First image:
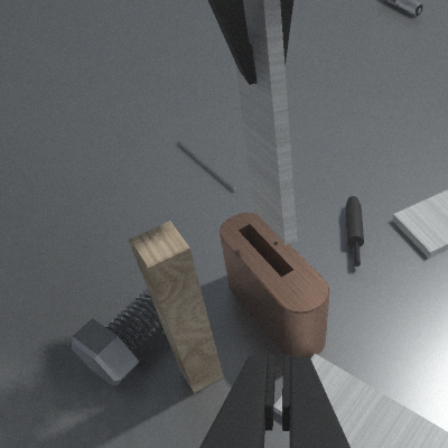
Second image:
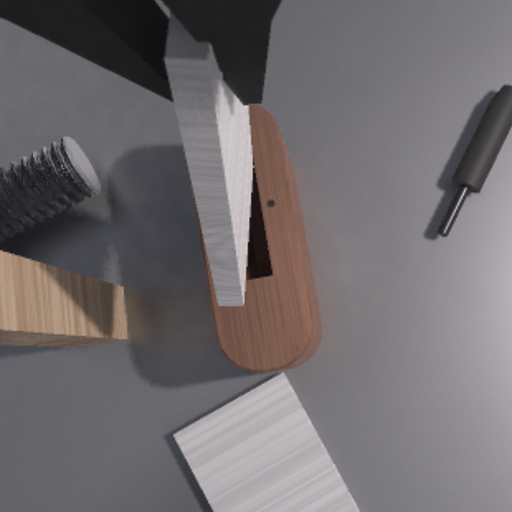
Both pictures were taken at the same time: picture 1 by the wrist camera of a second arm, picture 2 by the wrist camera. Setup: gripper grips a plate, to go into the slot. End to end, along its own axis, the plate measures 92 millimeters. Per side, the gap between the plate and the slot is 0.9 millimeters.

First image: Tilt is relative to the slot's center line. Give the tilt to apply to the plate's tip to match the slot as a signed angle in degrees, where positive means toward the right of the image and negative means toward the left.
-2°
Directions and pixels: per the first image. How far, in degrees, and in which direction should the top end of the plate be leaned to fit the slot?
2° to the right
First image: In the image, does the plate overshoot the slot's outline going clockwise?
Yes.
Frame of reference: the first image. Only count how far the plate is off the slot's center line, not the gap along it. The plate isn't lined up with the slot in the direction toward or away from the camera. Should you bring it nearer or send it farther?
Farther
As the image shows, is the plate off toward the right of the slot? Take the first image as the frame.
Yes
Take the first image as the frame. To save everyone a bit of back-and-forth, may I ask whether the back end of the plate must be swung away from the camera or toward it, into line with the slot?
Toward
